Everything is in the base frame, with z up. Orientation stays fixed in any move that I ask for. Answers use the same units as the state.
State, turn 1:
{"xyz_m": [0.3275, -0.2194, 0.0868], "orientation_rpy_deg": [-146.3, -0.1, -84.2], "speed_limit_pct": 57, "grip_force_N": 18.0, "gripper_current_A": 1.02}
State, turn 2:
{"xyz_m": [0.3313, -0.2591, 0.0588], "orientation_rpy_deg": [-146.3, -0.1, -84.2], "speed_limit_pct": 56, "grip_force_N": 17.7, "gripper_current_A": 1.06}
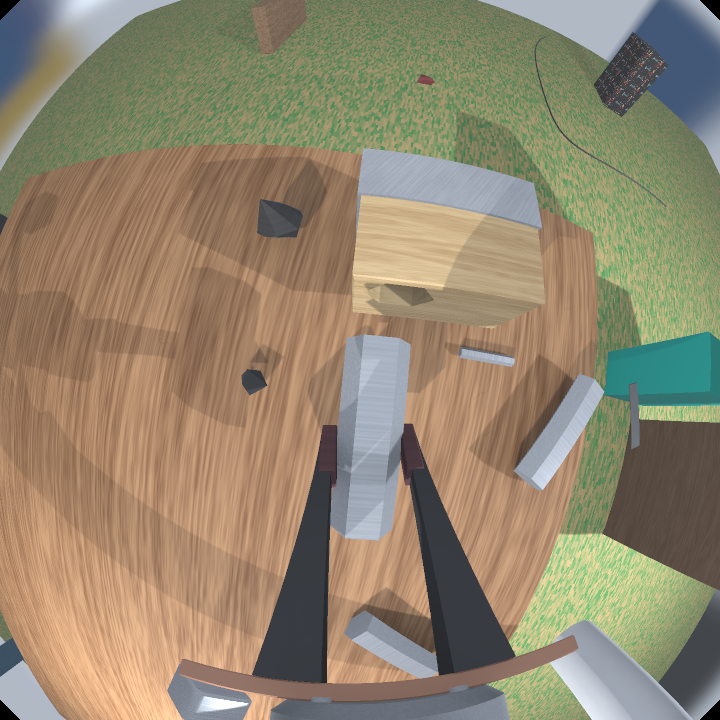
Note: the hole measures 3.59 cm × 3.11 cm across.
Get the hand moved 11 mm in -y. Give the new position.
[0.3313, -0.2701, 0.0588]

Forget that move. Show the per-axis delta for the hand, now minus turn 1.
[0.0038, -0.0397, -0.0280]
